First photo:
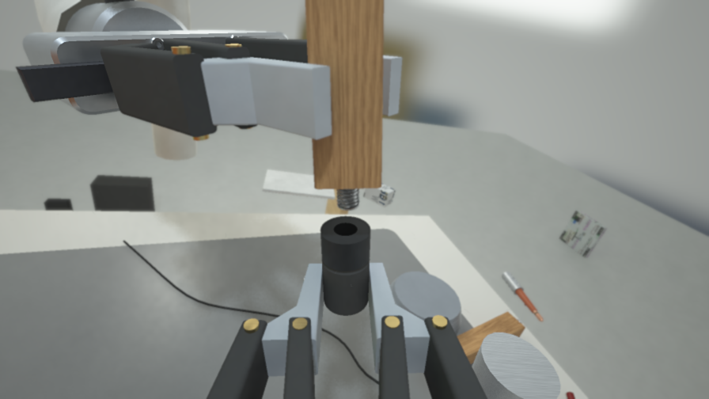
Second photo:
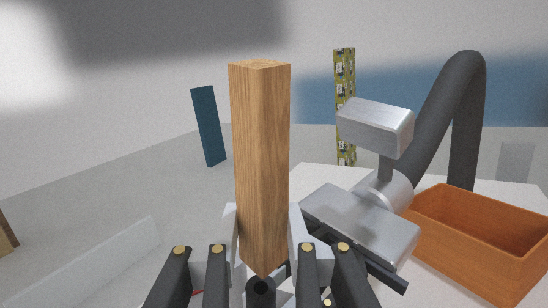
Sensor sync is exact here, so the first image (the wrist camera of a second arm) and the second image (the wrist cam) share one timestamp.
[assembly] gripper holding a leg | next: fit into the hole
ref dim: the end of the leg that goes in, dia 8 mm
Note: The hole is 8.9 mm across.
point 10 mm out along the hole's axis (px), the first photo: (345, 205)
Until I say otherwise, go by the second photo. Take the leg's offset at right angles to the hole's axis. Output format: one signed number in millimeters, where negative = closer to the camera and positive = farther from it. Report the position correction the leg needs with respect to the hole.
-3.1
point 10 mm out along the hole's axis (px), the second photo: (260, 276)
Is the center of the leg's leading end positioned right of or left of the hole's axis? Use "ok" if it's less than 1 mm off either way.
right
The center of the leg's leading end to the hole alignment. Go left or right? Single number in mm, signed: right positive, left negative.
-1.9
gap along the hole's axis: 12.0 mm
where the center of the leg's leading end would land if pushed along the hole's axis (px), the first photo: (348, 234)
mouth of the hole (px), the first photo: (345, 229)
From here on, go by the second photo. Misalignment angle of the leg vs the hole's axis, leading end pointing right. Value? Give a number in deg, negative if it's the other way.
1
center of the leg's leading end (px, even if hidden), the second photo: (264, 269)
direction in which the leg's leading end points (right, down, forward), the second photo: [0.00, 0.87, 0.49]
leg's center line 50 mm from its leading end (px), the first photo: (345, 45)
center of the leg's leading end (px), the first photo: (348, 205)
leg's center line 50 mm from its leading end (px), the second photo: (262, 204)
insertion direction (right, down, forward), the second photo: [-0.02, 0.89, 0.46]
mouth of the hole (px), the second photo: (260, 287)
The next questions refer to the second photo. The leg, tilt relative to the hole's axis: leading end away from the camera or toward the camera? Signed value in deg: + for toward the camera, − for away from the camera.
-2
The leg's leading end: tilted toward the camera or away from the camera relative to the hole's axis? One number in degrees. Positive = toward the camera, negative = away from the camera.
-2
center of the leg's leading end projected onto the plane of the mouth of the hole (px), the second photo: (263, 282)
